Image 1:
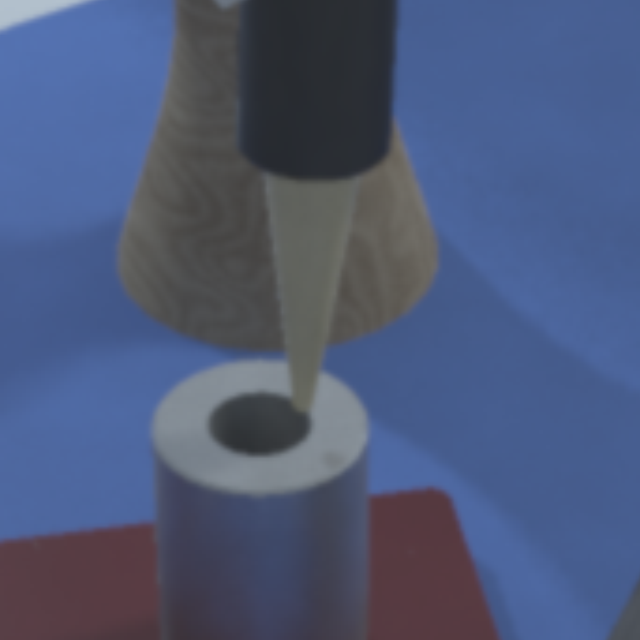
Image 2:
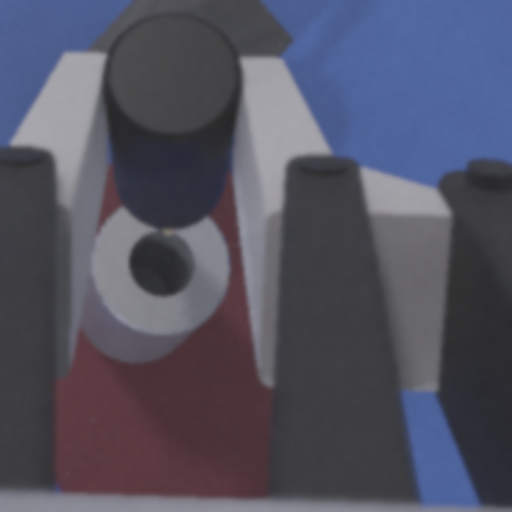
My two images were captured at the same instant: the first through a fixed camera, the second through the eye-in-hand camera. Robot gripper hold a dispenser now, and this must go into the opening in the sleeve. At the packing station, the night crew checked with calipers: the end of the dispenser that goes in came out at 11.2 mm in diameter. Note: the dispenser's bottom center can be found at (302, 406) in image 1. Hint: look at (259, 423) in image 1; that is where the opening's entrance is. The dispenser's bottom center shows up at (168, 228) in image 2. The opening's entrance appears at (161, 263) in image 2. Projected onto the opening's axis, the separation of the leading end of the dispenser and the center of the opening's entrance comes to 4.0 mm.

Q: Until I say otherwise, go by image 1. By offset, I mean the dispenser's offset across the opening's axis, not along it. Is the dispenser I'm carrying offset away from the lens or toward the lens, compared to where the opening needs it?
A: It's offset toward the lens.

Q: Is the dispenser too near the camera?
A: Yes

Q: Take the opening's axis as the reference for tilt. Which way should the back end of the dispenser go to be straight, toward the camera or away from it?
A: Toward the camera, by 8°.

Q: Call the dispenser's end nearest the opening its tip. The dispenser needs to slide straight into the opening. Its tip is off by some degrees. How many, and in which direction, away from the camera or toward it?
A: 8 degrees, toward the camera.

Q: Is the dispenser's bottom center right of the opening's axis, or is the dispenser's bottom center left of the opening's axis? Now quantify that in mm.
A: 5 mm right

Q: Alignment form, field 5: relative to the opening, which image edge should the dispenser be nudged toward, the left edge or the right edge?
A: Left edge

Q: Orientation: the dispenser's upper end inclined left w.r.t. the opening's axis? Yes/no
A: No

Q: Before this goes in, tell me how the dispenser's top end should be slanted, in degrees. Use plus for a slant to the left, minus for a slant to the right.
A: +3°
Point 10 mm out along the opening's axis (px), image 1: (258, 354)
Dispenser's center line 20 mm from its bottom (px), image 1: (309, 248)
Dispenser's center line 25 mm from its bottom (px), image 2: (169, 190)
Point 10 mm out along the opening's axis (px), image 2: (170, 250)
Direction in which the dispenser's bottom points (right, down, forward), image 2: [0.00, 0.41, 0.91]
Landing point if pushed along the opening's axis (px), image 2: (165, 234)
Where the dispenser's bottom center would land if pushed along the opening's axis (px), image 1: (303, 434)
